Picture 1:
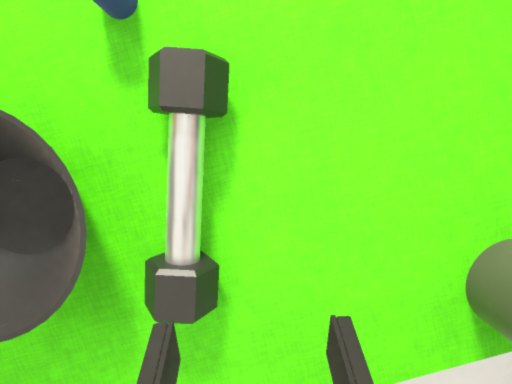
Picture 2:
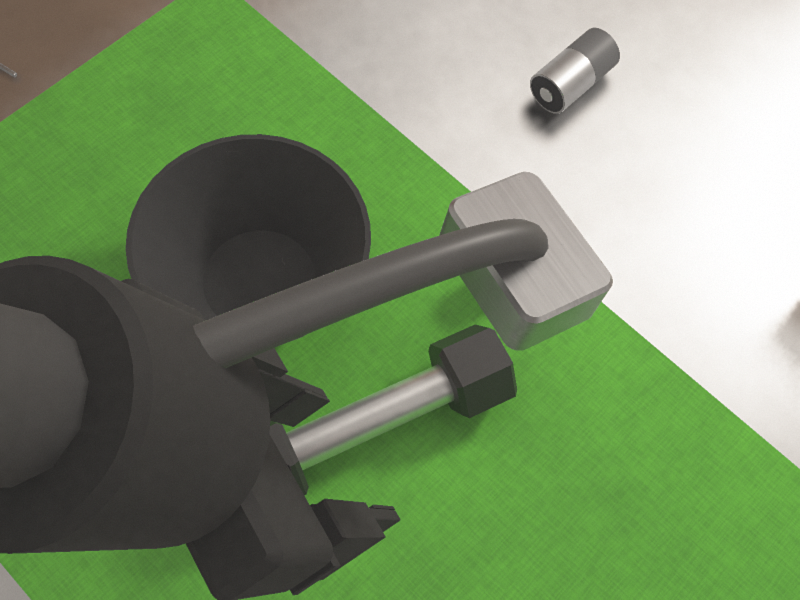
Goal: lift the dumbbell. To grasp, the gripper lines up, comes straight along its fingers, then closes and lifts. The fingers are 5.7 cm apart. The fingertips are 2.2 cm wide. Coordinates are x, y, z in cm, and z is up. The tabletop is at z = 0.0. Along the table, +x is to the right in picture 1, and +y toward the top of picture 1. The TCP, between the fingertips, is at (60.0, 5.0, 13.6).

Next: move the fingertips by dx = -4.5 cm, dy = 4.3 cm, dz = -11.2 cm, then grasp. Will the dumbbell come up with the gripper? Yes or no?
Yes
